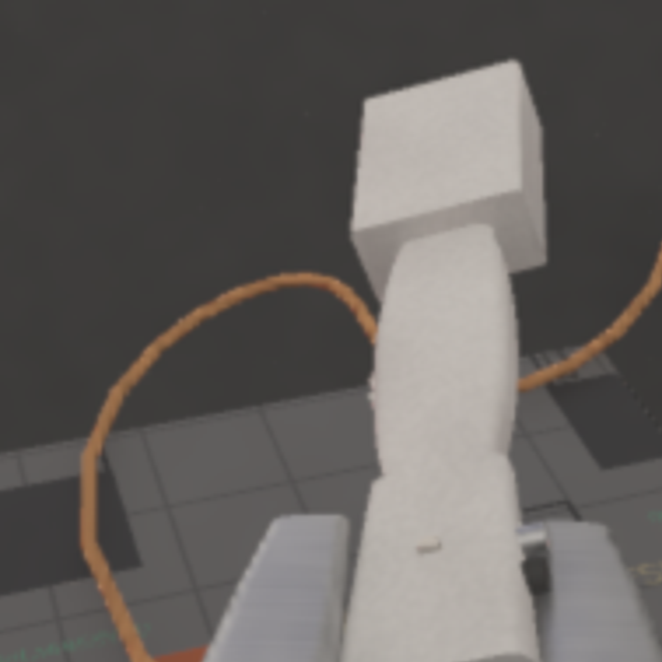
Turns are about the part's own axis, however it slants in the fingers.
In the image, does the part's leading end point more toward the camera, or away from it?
Away

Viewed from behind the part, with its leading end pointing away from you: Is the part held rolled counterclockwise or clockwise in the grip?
Counterclockwise

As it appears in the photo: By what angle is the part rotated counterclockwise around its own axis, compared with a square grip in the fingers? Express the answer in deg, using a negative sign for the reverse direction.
19.0
